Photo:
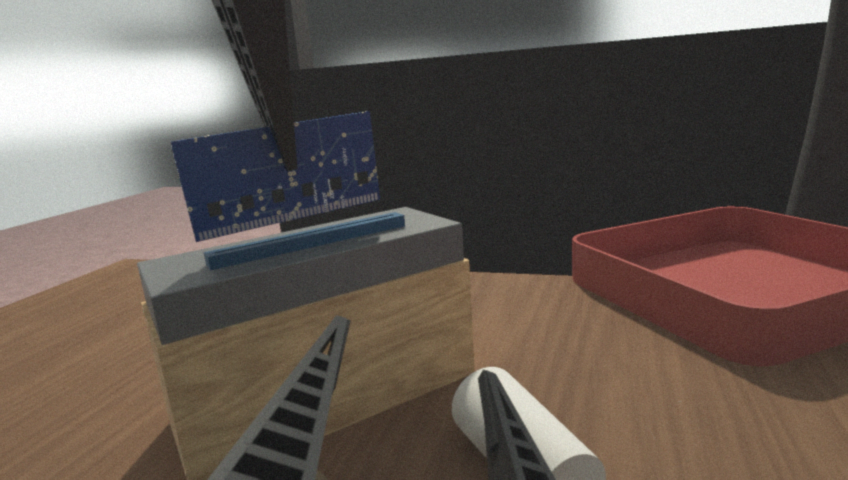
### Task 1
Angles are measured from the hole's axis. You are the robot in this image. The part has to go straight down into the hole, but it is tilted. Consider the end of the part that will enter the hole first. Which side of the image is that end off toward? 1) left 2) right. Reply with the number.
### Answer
2
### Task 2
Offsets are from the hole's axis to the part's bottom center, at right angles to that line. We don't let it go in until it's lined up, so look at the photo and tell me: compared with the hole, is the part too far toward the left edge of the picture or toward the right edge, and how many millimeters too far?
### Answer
Toward the left edge, 7.1 mm
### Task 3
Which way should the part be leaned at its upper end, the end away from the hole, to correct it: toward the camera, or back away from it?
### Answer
Back away from it
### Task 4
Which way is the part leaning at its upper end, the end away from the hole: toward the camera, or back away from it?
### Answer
Toward the camera
